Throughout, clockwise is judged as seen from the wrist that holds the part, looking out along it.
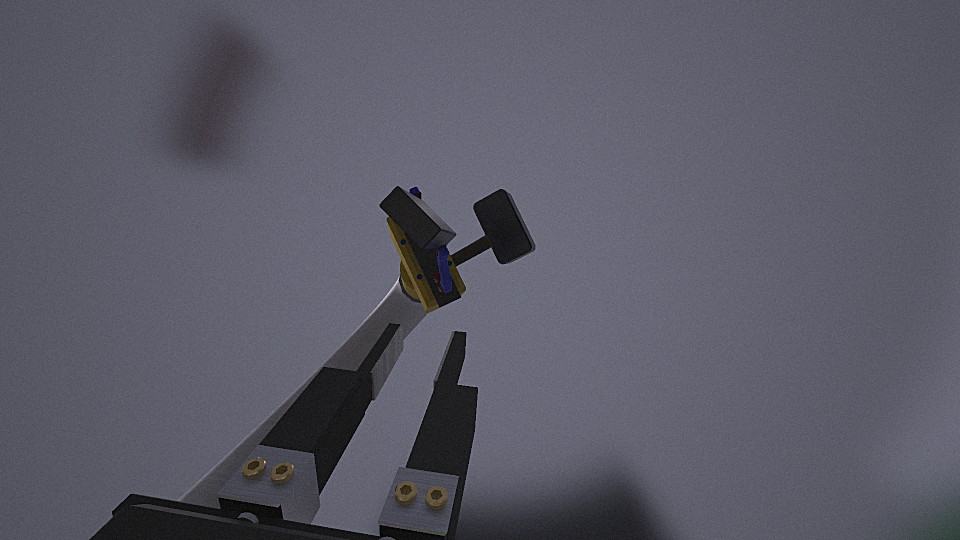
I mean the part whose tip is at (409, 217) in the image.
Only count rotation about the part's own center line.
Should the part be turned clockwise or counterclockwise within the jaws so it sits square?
Counterclockwise
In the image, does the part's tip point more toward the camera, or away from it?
Toward
